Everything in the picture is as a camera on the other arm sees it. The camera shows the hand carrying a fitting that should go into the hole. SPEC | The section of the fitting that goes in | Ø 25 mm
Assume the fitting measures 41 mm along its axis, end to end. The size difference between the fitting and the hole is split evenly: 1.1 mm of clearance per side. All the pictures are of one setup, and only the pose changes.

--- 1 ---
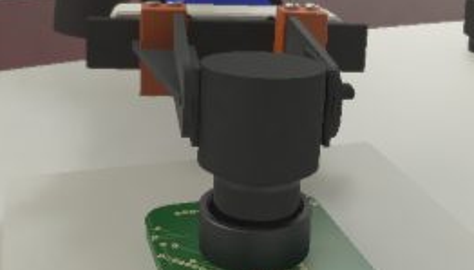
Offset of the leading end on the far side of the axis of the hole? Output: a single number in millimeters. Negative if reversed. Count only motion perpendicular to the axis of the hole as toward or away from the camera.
-2.2
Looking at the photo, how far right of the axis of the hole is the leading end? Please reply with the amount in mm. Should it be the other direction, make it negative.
+0.2
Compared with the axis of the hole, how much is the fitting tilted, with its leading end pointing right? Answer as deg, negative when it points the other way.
-1
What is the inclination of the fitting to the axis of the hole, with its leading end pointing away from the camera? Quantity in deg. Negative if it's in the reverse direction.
-4
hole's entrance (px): (255, 203)
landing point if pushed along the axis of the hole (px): (255, 207)
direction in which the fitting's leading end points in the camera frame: [-0.05, 0.95, 0.30]

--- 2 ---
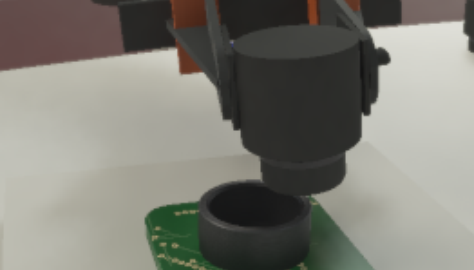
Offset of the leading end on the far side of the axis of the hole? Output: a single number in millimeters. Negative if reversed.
+3.4
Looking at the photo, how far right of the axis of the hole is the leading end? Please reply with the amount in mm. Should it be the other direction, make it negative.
+14.0
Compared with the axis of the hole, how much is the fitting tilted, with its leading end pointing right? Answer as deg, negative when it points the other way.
+6
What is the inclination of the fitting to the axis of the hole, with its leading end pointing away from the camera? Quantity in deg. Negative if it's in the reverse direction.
+1
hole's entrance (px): (255, 203)
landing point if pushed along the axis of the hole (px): (302, 200)
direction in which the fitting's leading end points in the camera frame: [0.08, 0.92, 0.38]

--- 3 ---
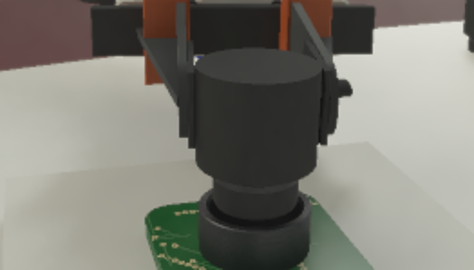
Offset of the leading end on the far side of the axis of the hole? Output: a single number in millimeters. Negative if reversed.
0.0
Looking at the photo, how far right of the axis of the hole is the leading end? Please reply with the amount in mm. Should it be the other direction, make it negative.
0.0
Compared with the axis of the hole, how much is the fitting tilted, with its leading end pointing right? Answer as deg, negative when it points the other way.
0
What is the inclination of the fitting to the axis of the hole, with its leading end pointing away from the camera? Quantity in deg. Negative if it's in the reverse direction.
0
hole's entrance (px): (255, 203)
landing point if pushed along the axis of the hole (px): (255, 203)
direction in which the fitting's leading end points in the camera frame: [-0.02, 0.93, 0.37]

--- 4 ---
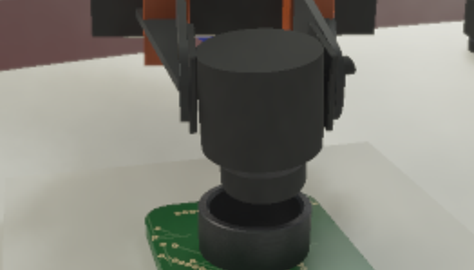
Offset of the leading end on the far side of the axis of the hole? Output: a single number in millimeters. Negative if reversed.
+1.8
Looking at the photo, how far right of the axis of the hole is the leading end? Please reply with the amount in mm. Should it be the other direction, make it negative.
+2.3
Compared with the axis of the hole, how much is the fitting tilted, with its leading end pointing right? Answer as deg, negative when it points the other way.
+3
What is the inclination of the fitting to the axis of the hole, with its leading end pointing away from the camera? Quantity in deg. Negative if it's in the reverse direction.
+5
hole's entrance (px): (255, 203)
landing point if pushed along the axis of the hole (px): (263, 201)
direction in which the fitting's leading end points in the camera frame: [0.04, 0.89, 0.45]

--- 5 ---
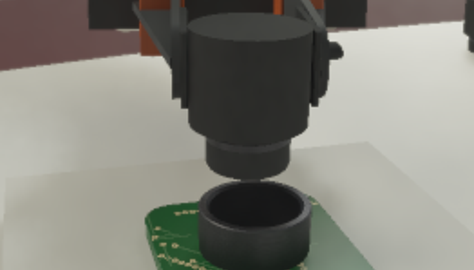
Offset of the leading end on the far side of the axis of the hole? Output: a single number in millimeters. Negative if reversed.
+5.8
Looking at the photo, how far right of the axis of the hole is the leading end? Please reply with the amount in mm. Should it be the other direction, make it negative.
-2.5
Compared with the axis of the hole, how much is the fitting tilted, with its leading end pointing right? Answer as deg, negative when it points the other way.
0
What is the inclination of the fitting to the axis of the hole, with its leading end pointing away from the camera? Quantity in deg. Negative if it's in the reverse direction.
0
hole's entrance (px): (255, 203)
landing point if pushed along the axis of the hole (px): (247, 194)
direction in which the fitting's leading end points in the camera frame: [-0.02, 0.93, 0.37]

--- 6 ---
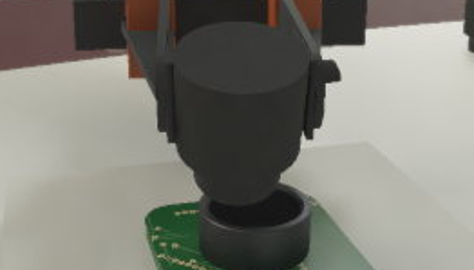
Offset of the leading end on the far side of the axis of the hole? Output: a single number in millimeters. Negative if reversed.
-0.3
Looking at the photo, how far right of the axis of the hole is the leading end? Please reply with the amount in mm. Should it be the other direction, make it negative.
-5.5
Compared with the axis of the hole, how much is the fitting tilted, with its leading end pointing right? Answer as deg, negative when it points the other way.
-1
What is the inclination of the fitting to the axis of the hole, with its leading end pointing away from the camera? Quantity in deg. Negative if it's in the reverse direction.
+16
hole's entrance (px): (255, 203)
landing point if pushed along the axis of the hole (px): (236, 203)
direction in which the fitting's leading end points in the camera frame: [-0.04, 0.79, 0.62]

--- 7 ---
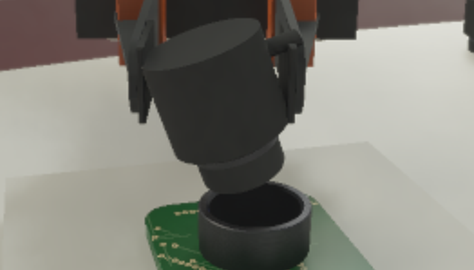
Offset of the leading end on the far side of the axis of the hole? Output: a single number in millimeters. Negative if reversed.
+3.6
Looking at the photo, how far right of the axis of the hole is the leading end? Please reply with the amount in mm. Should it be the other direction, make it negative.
-3.2
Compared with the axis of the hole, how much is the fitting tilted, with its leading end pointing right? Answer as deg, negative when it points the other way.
+18
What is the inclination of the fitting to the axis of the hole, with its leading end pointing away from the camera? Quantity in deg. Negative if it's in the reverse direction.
+3
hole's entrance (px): (255, 203)
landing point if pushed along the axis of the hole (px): (244, 197)
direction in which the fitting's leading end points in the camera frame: [0.30, 0.87, 0.39]

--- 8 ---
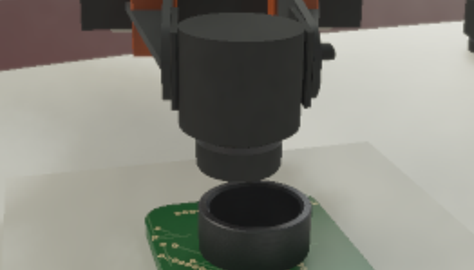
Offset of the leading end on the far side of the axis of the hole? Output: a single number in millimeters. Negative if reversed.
+3.3
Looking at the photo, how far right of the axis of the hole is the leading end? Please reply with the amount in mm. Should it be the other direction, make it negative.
-5.1
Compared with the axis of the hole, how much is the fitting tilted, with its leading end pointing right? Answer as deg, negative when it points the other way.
0
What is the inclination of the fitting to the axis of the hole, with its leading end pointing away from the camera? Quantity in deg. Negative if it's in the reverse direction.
0
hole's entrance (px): (255, 203)
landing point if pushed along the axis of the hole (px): (238, 198)
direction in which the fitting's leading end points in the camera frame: [-0.02, 0.93, 0.37]
